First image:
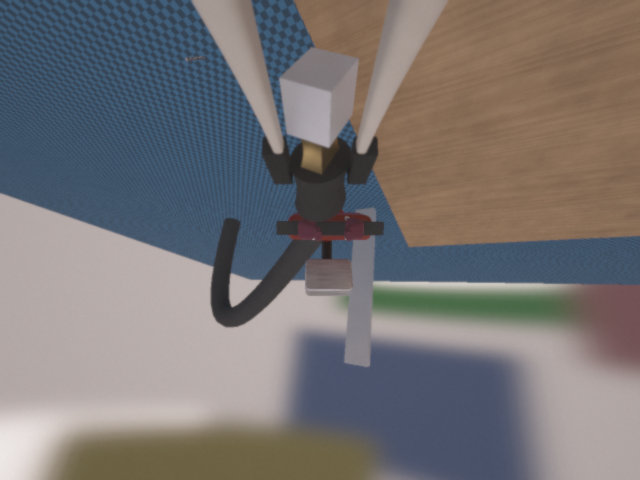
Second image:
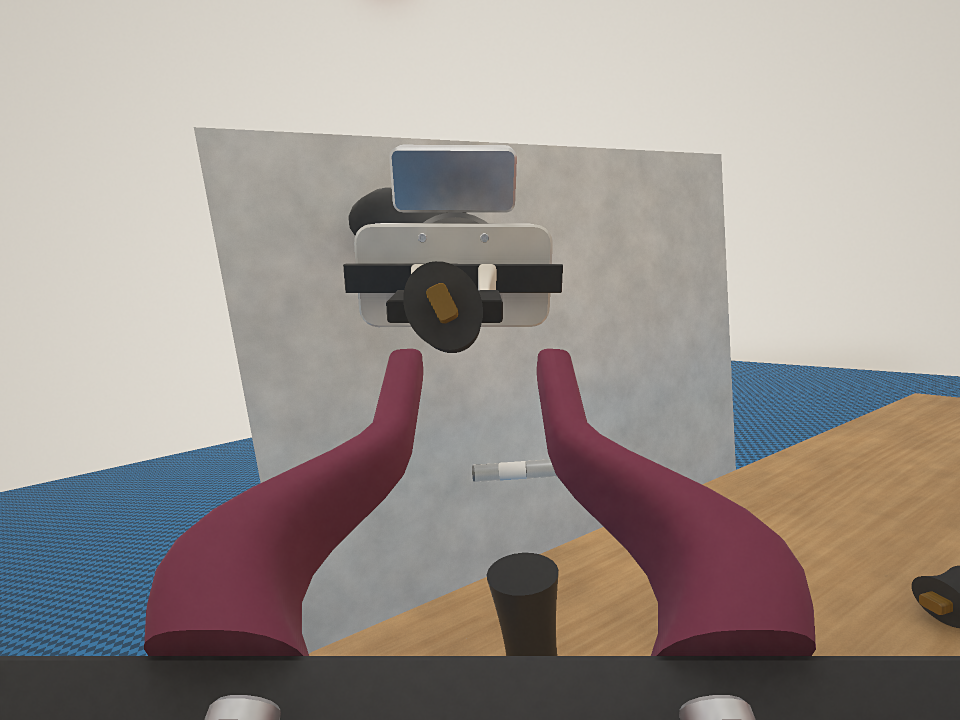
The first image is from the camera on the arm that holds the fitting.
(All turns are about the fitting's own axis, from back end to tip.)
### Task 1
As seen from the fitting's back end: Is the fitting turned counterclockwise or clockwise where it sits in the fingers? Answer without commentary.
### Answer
clockwise

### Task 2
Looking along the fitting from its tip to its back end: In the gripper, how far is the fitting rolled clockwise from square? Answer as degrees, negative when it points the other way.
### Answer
-26
